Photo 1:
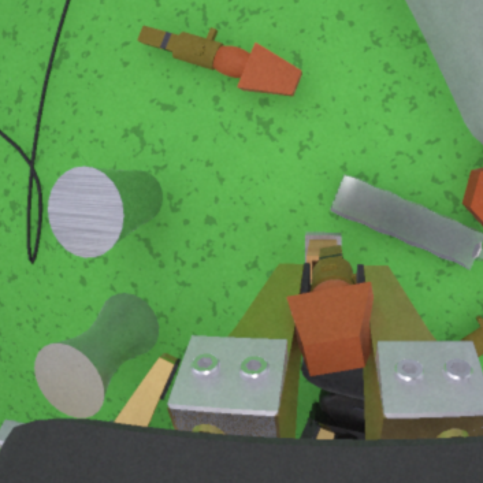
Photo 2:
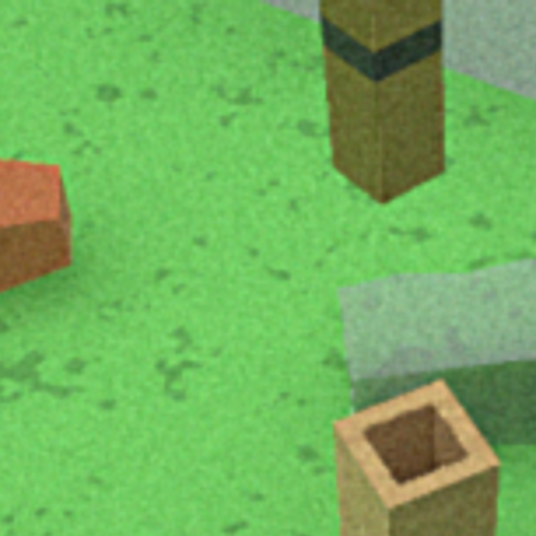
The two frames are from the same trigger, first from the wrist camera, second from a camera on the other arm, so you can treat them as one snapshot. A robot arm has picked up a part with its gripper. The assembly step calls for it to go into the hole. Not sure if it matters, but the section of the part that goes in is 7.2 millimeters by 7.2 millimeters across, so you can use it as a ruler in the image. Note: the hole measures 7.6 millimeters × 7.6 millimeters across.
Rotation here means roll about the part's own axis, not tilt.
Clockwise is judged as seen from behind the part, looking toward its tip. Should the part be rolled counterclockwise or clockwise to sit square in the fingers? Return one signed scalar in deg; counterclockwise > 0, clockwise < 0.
-12
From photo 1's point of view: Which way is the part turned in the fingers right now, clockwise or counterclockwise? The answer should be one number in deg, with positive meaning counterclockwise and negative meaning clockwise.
12
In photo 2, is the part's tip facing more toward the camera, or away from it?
away
